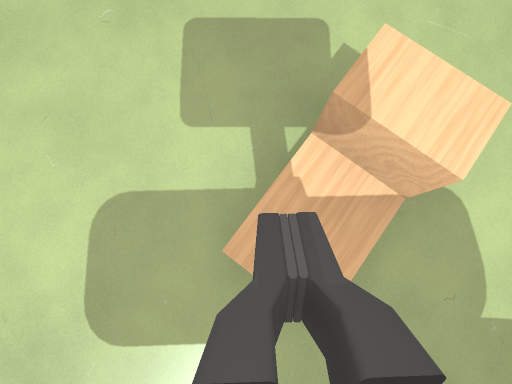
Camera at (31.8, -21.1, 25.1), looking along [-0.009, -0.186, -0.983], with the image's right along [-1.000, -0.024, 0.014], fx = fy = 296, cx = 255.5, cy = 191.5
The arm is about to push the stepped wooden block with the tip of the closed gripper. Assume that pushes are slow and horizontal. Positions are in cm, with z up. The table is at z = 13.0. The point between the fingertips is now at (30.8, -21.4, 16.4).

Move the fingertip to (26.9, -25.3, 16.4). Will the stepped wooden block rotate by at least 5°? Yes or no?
No

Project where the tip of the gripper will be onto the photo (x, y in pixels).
(411, 116)

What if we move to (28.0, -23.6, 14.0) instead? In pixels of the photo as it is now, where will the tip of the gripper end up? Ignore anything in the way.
(353, 183)

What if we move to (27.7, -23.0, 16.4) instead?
(389, 188)
